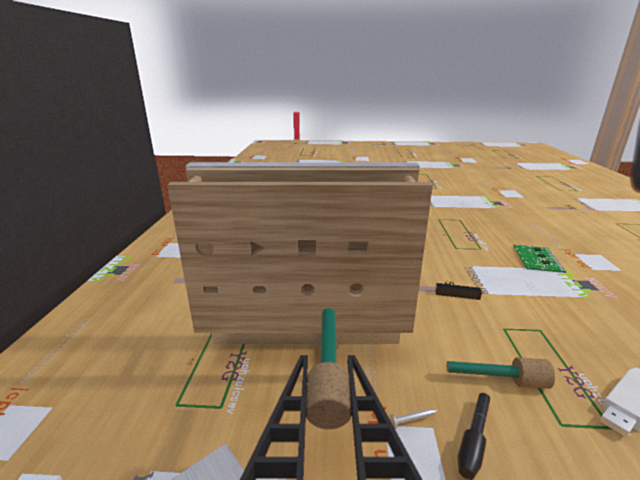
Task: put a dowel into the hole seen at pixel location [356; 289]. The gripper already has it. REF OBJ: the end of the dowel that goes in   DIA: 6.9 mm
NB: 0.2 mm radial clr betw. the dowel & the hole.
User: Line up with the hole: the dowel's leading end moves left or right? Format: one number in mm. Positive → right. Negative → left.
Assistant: +15.4
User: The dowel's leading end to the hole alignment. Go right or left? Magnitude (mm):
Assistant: Right, 15.4 mm
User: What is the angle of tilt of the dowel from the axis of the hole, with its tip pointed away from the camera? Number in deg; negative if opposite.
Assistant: -1
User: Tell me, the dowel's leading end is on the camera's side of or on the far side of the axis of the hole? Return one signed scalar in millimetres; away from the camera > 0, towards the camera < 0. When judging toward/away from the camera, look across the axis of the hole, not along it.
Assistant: +0.8
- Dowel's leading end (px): (328, 313)
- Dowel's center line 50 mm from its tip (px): (328, 396)
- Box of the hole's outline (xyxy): [349, 284, 362, 295]
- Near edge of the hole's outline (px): (355, 284)
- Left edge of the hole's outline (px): (349, 290)
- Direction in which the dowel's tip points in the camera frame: [0.02, -0.45, 0.89]
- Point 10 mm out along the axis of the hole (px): (357, 300)
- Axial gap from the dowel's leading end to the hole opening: 17.9 mm
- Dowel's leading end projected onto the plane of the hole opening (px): (327, 293)
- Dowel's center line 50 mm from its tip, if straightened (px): (331, 394)
